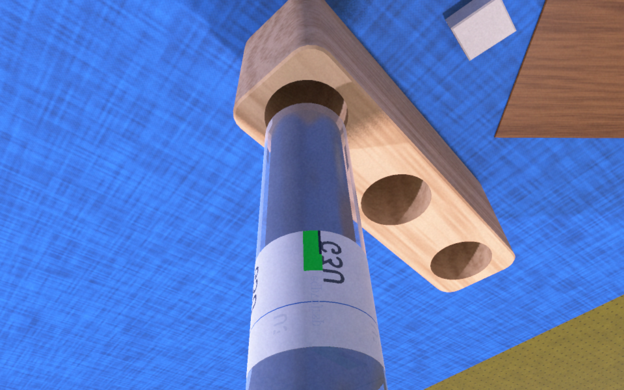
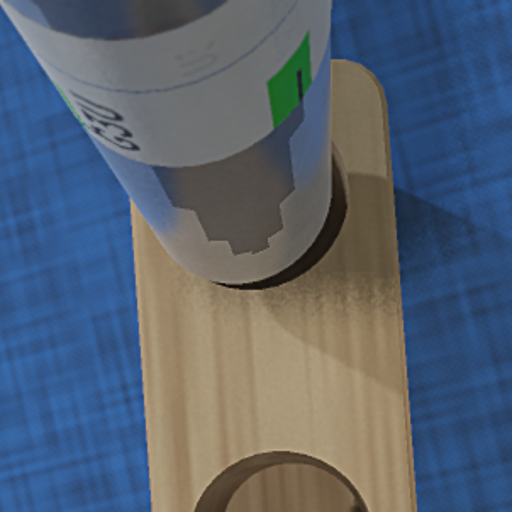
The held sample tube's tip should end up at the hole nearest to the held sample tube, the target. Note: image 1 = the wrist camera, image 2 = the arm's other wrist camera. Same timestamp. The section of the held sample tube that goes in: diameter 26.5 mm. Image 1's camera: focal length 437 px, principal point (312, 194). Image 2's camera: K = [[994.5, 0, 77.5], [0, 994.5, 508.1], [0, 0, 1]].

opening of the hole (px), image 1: (306, 118)
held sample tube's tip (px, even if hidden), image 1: (306, 136)
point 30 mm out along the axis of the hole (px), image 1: (309, 175)
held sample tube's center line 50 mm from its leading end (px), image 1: (311, 255)
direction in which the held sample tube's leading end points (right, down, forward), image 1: [-0.03, -0.68, 0.73]
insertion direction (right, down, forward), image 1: [-0.03, -0.68, 0.73]
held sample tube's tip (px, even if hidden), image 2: (239, 195)
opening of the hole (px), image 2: (254, 199)
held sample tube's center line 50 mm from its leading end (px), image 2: (193, 44)
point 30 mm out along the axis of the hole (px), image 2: (236, 128)
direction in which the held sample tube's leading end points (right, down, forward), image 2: [0.25, -0.01, 0.97]
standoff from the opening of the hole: 7.6 mm
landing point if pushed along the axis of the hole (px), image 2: (243, 210)
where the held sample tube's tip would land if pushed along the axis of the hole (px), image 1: (305, 123)

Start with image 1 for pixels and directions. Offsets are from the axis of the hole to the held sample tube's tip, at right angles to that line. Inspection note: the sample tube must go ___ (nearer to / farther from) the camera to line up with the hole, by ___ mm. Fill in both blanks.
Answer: Nearer to, 2.3 mm

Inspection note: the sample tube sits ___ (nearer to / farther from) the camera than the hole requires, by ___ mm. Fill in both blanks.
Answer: Farther from, 2.3 mm

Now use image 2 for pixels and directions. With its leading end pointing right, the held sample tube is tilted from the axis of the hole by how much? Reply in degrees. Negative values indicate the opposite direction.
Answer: 0
